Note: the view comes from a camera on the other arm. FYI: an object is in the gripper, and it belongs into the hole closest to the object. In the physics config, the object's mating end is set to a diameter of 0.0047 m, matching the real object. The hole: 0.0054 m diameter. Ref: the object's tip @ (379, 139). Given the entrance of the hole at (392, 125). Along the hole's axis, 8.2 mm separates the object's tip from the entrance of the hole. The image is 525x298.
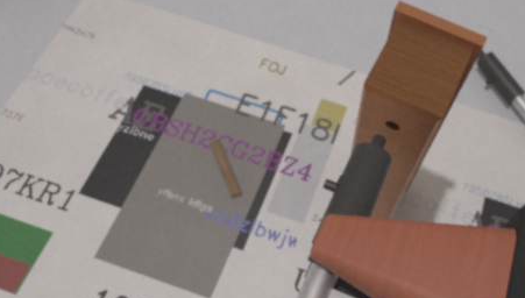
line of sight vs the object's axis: 54 degrees
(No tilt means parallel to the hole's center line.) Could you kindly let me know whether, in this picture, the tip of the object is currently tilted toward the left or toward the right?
The tip is tilted toward the left.
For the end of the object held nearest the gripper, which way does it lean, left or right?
right
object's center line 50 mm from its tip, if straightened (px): (308, 282)
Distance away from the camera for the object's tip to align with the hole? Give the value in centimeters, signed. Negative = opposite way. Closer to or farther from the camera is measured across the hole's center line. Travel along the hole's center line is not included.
+0.3
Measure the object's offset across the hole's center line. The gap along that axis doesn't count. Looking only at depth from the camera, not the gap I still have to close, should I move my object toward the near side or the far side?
Toward the far side.
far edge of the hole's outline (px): (390, 129)
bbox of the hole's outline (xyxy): [385, 120, 400, 130]
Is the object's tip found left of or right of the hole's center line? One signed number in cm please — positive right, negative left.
-0.2
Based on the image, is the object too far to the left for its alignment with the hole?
Yes
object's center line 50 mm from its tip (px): (320, 279)
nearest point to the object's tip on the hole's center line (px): (382, 145)
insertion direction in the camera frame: [0.43, -0.81, 0.41]
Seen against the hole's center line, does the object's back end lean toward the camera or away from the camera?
toward
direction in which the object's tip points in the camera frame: [0.35, -0.75, 0.56]
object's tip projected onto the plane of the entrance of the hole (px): (389, 119)
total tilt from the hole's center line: 10 degrees
